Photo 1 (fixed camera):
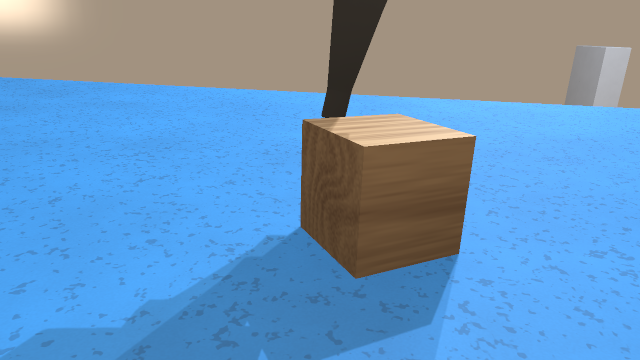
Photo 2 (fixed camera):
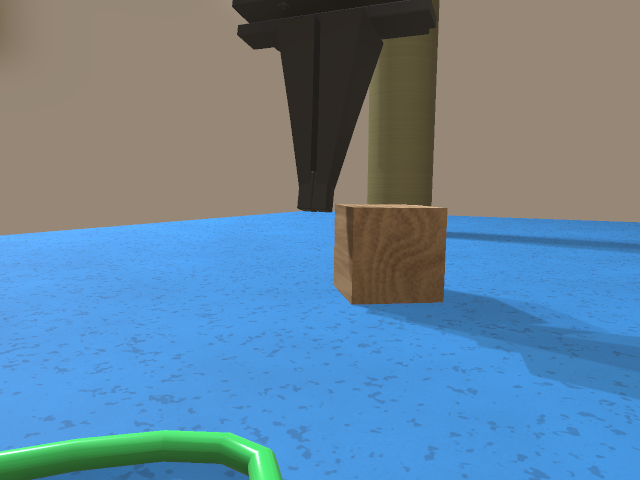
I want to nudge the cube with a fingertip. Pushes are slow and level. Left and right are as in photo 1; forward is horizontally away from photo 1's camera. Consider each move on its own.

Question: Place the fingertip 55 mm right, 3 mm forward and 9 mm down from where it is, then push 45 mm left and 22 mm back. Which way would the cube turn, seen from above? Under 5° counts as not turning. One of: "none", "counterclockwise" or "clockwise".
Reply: counterclockwise

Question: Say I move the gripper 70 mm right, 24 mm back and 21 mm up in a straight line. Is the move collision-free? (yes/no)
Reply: no

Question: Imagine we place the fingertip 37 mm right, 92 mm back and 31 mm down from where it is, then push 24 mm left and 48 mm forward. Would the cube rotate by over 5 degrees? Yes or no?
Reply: Yes

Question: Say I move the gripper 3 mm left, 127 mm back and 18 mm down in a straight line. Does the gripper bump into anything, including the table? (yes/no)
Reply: yes

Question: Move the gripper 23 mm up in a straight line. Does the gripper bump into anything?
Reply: No

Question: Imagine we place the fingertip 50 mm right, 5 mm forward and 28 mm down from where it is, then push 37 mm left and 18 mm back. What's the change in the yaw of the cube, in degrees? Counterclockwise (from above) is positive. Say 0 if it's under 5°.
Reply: 27

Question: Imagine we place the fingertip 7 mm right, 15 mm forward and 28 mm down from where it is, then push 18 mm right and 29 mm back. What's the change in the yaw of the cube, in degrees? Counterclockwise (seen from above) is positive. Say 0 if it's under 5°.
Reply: -38

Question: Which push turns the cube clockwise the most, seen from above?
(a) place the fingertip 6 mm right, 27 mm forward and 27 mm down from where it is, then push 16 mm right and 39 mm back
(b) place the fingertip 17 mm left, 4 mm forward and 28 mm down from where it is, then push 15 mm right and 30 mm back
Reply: (a)
